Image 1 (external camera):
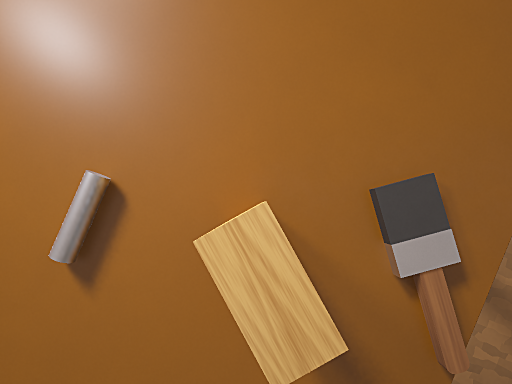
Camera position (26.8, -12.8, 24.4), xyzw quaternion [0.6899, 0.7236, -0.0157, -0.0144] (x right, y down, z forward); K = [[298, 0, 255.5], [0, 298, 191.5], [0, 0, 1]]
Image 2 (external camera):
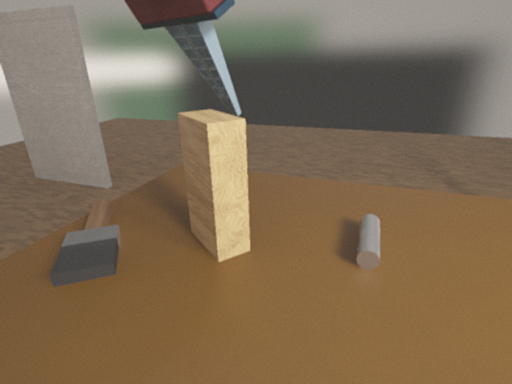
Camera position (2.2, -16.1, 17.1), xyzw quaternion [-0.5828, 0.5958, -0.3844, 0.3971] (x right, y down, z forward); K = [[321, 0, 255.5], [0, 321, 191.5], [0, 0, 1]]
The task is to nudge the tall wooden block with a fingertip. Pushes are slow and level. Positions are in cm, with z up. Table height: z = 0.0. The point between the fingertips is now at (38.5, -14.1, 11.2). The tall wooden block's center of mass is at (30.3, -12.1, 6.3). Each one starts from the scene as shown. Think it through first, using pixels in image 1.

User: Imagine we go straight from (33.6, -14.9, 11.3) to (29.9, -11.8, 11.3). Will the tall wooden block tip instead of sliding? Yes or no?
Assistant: Center of mass: (265, 263)
Path: (200, 361) to (276, 277)
The push is 11.3 cm up, and the edge of the base is 1.9 cm past the center of mass.
Tipping takes table friction over about 0.2, and most tables have more.
Answer: Yes

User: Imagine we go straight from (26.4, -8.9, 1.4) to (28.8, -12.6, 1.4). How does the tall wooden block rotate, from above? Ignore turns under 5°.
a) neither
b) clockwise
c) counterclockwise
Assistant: Center of mass: (265, 263)
Path: (307, 202) to (257, 230)
Looking along the push, its line passes 1.6 cm right of the center of mass.
Pushing on the right turns it counterclockwise.
Answer: c

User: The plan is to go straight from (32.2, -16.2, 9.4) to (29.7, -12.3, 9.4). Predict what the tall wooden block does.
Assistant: Center of mass: (265, 263)
Path: (182, 309) to (263, 264)
The push is 9.4 cm up, and the edge of the base is 1.7 cm past the center of mass.
Tipping takes table friction over about 0.2, and most tables have more.
Answer: It starts to tip over.
